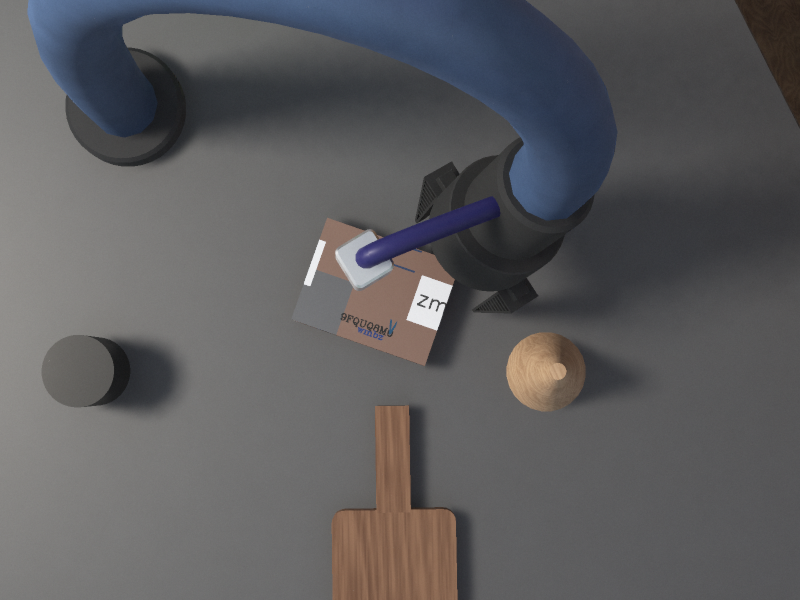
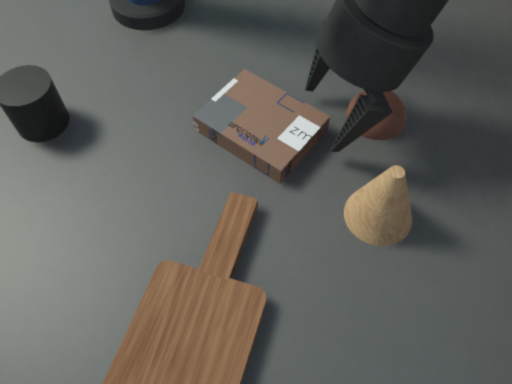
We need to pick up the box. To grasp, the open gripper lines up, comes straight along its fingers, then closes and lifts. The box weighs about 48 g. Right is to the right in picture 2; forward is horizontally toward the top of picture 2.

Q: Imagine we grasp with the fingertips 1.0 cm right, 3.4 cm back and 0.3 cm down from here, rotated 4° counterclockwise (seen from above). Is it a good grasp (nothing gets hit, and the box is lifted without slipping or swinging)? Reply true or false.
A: false
